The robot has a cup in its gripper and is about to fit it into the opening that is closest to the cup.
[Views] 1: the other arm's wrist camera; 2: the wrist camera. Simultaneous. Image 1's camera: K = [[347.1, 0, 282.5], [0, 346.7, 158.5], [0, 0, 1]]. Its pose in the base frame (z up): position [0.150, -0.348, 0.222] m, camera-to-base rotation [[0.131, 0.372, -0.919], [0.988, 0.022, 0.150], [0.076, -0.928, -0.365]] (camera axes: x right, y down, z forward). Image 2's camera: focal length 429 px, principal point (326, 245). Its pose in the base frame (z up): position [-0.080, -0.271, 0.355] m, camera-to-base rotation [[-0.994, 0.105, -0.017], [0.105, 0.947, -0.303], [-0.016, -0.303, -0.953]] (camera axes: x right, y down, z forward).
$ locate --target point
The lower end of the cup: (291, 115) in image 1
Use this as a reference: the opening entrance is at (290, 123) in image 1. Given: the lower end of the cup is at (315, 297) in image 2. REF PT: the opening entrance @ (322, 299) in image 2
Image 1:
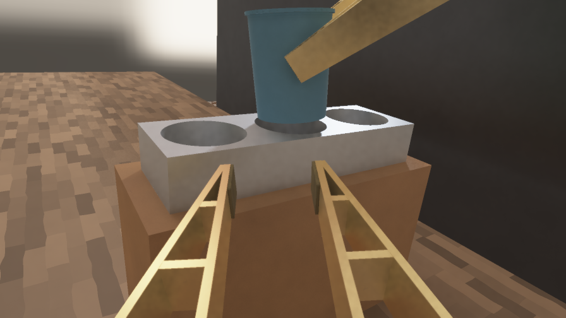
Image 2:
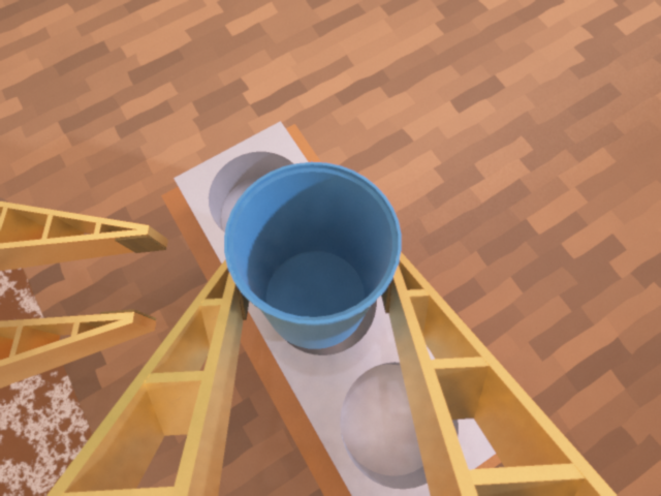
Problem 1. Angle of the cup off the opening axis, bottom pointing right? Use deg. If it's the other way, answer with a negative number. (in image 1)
6

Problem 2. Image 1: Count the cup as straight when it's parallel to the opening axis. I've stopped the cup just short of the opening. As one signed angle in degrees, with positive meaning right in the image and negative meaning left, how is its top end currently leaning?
-6°

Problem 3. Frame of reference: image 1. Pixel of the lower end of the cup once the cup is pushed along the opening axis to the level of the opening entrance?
(290, 124)

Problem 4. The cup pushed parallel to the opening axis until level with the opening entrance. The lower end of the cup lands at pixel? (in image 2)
(316, 299)

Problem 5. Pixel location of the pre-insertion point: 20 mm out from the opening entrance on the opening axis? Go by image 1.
(293, 94)

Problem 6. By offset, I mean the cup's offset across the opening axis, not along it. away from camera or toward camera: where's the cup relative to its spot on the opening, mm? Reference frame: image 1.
toward camera, 3.1 mm

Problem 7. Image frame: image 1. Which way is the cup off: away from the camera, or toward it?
toward

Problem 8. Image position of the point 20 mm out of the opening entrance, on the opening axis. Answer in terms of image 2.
(321, 291)

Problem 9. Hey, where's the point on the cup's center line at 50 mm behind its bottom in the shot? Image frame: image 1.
(290, 36)

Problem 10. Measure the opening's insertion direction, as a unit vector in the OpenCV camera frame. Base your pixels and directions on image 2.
[0.02, 0.30, 0.95]

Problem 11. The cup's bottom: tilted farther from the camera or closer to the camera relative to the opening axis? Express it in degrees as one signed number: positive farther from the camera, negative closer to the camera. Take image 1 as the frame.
-1

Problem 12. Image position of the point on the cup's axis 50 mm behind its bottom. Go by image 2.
(313, 254)
